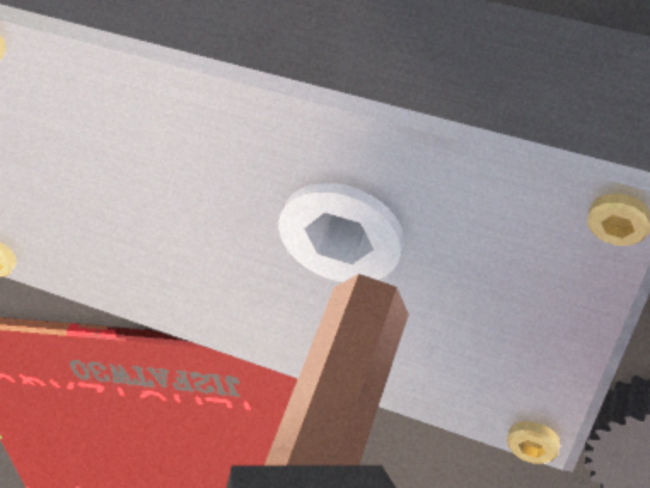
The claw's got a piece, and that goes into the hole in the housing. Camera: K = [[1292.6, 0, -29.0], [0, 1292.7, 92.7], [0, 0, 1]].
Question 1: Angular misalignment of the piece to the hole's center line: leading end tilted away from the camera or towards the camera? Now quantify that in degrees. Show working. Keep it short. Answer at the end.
If it were straight, the piece would be seen about 48° from end-on
It's seen about 49° from end-on
Its tail end leans 49 - 48 = 1° away from the camera, so its leading end points towards the camera
So: towards, 1°
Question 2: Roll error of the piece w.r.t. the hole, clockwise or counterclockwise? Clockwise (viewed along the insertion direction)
clockwise
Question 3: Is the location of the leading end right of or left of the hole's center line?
right
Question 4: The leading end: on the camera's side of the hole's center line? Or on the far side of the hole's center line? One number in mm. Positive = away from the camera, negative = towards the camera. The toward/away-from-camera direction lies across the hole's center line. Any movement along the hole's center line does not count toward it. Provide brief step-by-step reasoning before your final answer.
Leading end at [372, 297], hole at [338, 238]
Gap along the axis ≈ 14.5 mm
Pushed straight in, it lands at [404, 206]
Its miss has a component of 53.9 px towards the camera
Scale that way ≈ 6.2 px/mm
Offset = 53.9 / 6.2 = 8.7 mm
So: -8.7
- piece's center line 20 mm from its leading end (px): [317, 449]
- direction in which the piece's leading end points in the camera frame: [0.46, -0.61, 0.65]
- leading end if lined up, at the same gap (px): [303, 327]
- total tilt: 1°
